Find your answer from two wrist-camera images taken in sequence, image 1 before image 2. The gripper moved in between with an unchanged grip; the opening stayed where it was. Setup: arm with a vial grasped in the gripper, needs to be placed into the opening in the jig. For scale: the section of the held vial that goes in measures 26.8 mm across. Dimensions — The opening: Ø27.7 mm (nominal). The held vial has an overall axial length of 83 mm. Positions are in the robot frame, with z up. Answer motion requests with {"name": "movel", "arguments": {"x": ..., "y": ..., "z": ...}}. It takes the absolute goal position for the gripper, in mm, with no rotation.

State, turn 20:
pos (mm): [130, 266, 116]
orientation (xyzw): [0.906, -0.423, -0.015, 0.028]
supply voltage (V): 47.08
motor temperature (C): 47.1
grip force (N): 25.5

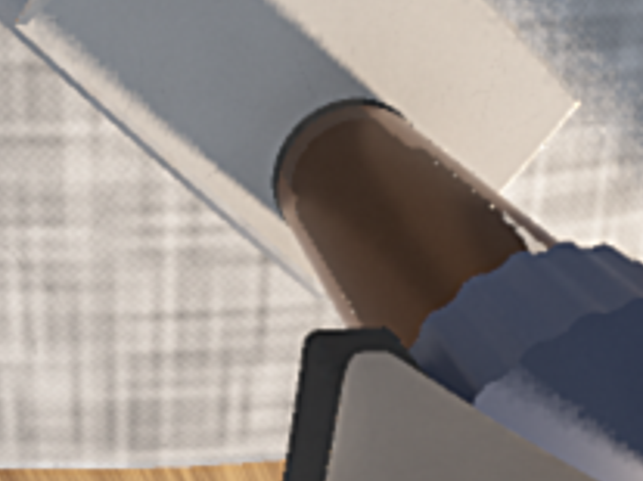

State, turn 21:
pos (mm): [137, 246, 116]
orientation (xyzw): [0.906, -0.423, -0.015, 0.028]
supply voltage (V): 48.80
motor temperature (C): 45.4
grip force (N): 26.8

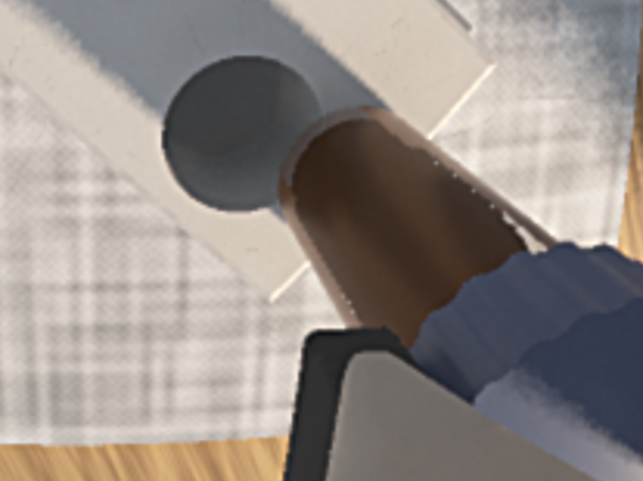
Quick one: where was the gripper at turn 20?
[130, 266, 116]
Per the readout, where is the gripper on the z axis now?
116
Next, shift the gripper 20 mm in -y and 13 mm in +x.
{"name": "movel", "arguments": {"x": 150, "y": 226, "z": 116}}
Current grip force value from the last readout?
26.8 N
